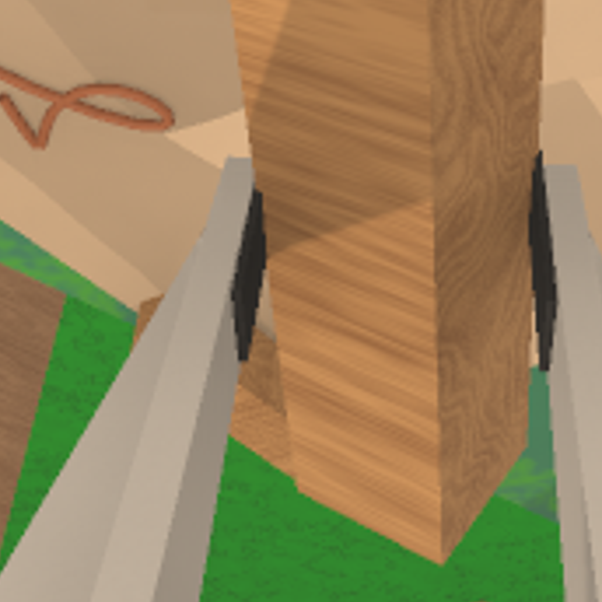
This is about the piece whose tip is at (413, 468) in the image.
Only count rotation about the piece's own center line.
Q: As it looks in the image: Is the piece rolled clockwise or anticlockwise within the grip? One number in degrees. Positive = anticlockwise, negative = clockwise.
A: -31
